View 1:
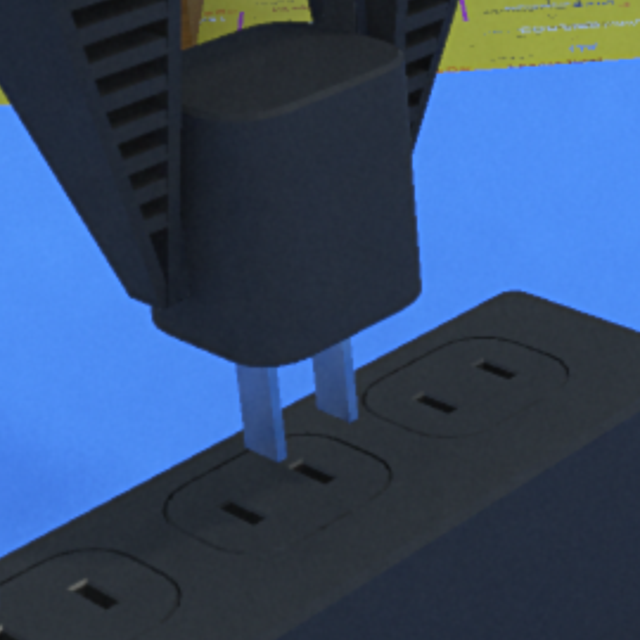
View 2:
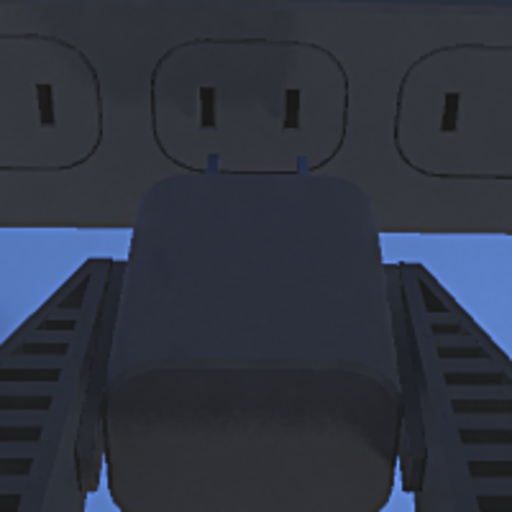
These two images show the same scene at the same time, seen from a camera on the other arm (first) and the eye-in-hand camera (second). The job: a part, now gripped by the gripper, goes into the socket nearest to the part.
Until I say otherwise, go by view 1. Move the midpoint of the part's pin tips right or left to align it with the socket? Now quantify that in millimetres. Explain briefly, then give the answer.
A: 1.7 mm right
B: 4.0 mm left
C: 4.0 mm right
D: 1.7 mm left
Tip at (302,435), socket at (278,491)
Gap along the axis ≈ 9.6 mm
Pushed straight in, it lands at (309,497)
Its miss has a component of 30.0 px right
Scale that way ≈ 7.57 px/mm
Offset = 30.0 / 7.57 = 4.0 mm
=> B
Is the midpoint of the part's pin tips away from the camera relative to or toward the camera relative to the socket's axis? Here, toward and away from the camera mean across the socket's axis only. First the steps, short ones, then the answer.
View 1: tip at (302,435), socket at (278,491)
View 2: tip at (257,171), socket at (249,109)
Let g be the gap along the axis, d the offset away from view 1's camera, and s the offset to the right in view 1
s ≈ 4.0 mm
In view 1 it looks 6.8 mm out along the axis: 0.86 g + 0.51 d = 6.8
In view 2 it looks 8.9 mm out along the axis: 0.52 g - 0.67 d + 0.53 s = 8.9
Solving: g = 9.5 mm, d = -2.7 mm
=> toward
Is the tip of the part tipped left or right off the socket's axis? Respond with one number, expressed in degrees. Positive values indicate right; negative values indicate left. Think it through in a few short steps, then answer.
Tip at (302,435)
50 mm back along its center line: (263,74)
If it were straight, that would be at (263,74)
The difference has a component of 0.0 px right
At about 8.37 px/mm, that's 0.0 / 8.37 = 0.0 mm
Its back end leans asin(0.0 / 50) = 0° that way
=> 0
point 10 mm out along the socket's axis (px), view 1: (271,425)
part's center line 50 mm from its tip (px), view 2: (252,446)
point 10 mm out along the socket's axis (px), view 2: (248,146)
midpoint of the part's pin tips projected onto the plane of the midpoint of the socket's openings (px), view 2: (258,135)
